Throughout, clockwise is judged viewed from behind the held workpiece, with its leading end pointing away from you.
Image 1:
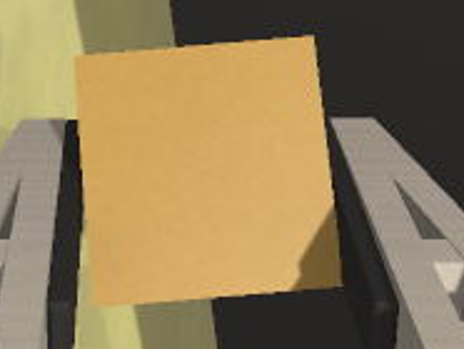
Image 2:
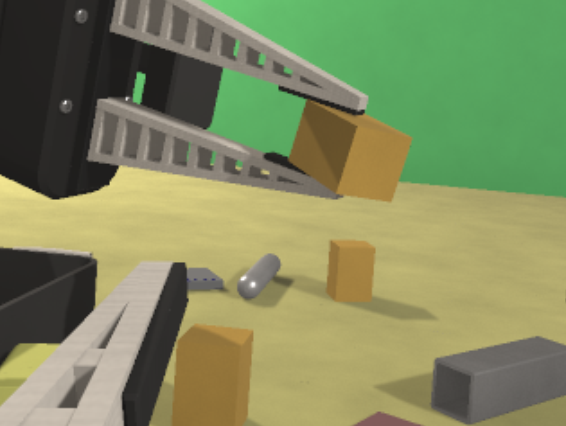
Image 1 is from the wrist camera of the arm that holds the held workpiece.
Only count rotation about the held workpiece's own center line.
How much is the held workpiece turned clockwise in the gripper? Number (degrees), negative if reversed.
-4.8
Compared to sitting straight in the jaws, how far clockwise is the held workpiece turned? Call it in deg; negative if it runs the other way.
-4.8
